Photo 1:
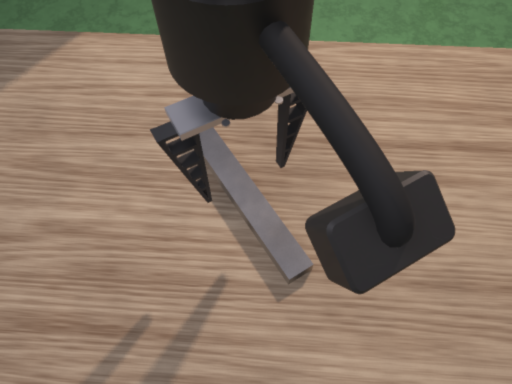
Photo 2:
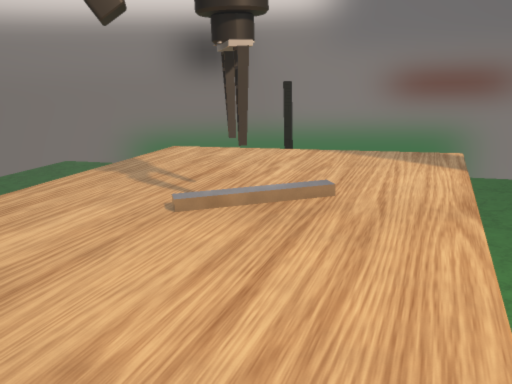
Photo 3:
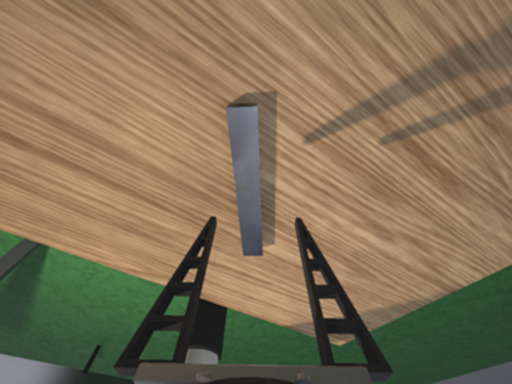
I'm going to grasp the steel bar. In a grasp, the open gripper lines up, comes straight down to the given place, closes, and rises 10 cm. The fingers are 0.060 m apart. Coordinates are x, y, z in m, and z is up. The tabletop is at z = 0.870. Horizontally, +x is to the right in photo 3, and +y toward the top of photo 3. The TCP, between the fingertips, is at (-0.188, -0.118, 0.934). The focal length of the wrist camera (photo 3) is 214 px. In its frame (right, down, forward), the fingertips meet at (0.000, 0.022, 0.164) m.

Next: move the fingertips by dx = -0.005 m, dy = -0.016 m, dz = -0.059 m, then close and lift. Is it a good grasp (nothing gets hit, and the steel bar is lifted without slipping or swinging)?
Yes.
